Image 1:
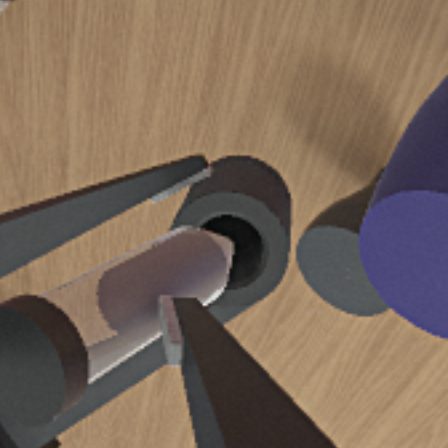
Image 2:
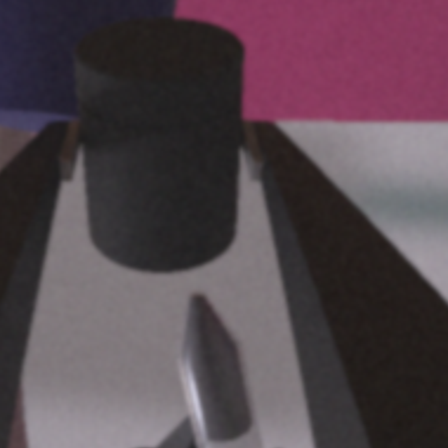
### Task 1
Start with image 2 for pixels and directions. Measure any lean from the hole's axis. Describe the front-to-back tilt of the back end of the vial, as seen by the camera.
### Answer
Leaning toward the camera

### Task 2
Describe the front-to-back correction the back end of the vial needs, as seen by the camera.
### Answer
Leaning away from the camera

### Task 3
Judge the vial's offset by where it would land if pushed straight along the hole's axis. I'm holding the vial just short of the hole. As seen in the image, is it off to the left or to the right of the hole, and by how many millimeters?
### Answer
To the right, 8 mm

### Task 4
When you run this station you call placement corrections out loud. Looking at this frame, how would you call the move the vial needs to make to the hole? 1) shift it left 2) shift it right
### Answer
1

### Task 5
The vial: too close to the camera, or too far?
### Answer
Too far

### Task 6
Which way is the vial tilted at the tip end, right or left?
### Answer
Left
